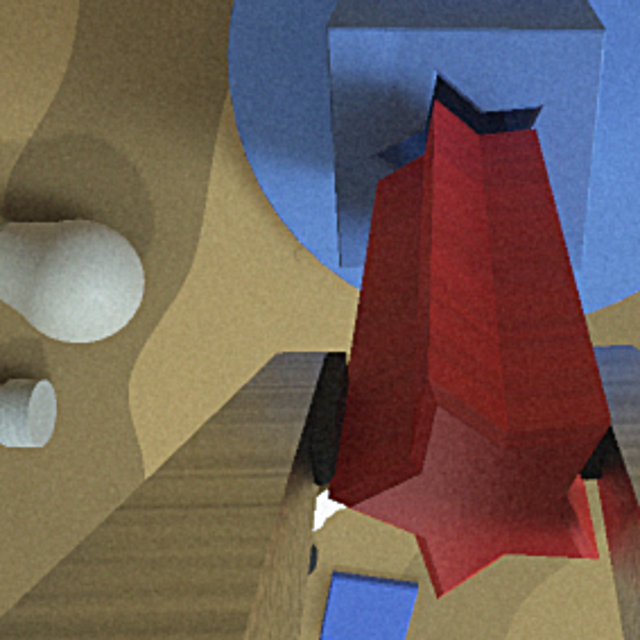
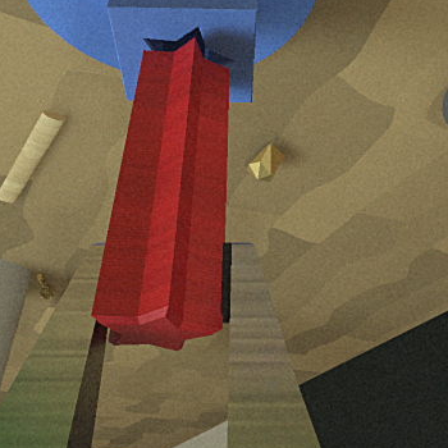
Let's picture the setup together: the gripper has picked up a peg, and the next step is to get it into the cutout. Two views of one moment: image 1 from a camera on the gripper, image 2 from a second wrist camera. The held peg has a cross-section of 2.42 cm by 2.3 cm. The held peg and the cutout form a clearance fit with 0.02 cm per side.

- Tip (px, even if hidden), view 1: x=464, y=176
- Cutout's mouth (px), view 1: x=463, y=157
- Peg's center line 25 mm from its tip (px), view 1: x=468, y=254
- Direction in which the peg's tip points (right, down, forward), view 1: [0.00, -0.51, 0.86]
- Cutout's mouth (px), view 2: x=186, y=60
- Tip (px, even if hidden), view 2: x=184, y=66
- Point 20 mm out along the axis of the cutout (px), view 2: x=180, y=114
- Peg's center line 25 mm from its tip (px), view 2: x=176, y=139
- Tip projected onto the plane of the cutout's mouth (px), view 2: x=185, y=56
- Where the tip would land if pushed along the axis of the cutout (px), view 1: x=463, y=166

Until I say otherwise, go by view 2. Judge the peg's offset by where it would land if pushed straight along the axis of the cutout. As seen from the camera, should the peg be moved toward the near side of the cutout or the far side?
far

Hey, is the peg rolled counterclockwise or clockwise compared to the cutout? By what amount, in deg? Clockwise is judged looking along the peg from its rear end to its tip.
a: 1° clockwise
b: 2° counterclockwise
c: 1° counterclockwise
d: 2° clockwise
b
